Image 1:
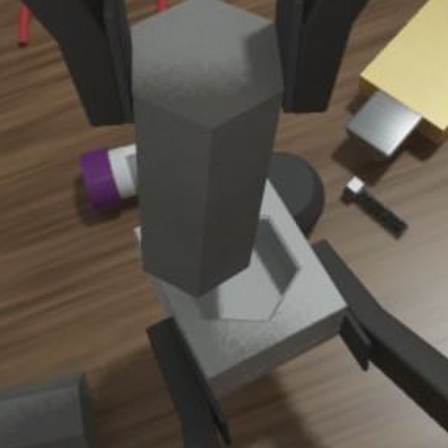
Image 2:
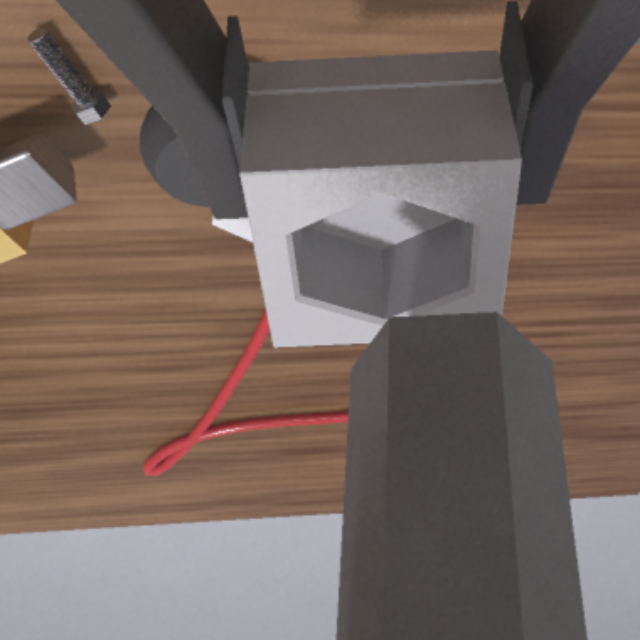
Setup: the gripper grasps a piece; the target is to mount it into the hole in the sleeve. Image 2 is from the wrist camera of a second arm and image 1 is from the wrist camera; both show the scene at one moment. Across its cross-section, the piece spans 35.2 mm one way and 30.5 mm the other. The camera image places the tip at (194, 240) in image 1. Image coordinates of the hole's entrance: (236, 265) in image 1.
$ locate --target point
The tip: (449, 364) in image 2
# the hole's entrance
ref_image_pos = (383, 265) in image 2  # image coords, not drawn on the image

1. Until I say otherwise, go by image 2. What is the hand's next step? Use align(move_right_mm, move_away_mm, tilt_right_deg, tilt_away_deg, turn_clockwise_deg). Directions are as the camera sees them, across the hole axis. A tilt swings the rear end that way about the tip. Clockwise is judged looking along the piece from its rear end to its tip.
align(-10.2, -7.0, 4, 0, -24)
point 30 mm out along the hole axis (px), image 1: (237, 224)
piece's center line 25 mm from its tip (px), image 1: (196, 199)
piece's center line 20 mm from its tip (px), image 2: (453, 474)
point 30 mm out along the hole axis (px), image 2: (392, 413)
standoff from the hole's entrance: 17.6 mm
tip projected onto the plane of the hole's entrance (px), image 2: (440, 283)
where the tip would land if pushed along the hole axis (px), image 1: (196, 263)
